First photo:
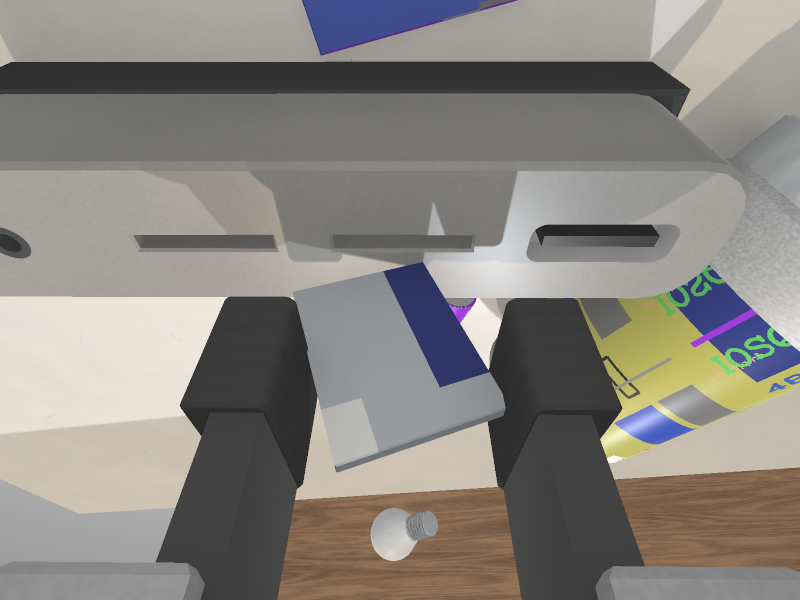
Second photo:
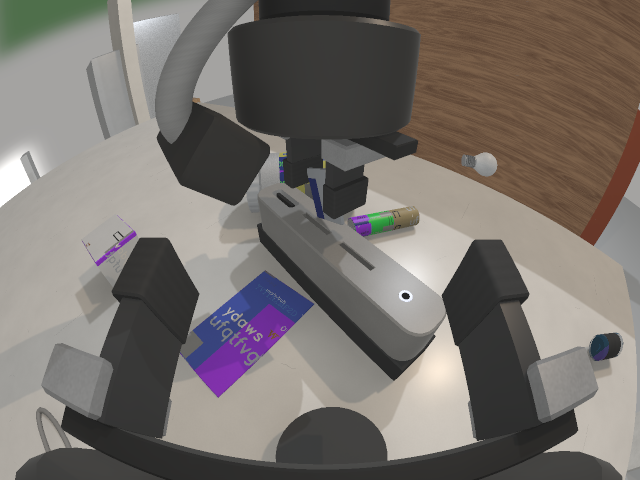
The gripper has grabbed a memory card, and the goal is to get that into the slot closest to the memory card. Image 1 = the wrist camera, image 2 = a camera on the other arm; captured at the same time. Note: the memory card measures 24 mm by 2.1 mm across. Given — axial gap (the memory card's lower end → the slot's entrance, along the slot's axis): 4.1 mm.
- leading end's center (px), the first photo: (360, 279)
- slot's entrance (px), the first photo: (402, 243)
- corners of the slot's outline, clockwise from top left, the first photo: (331, 236), (473, 237), (471, 250), (333, 250)
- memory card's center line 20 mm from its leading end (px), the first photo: (396, 366)
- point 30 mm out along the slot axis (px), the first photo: (401, 389)
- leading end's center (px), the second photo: (330, 220)
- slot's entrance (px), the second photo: (316, 222)
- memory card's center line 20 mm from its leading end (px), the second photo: (323, 188)
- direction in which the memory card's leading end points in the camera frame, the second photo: [0.21, 0.87, 0.44]
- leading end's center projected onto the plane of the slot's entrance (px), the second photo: (330, 225)
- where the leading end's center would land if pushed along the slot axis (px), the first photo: (361, 264)

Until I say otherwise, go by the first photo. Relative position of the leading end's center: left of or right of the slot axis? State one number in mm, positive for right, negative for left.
-7.2

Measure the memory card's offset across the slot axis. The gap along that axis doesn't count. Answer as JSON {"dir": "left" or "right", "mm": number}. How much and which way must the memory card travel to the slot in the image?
{"dir": "right", "mm": 7.2}

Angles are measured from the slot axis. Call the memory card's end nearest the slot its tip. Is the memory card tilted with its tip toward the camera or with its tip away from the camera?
It's tilted 1.6° with its tip away from the camera.

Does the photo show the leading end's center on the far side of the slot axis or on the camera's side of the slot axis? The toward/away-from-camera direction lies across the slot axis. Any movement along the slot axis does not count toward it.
far side

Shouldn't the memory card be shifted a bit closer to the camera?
Yes

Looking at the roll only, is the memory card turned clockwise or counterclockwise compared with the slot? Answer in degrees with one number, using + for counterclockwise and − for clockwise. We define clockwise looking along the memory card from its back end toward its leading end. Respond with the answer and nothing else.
-0.2

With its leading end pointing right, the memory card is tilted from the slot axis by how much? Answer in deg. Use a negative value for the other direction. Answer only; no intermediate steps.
-19.7

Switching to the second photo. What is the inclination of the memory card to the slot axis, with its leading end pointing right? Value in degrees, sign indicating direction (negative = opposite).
+12.4

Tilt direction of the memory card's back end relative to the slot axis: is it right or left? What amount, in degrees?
12.4 deg left

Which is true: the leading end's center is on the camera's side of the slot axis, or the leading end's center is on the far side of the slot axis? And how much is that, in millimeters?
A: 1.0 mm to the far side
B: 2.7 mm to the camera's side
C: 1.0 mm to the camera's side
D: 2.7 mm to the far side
B
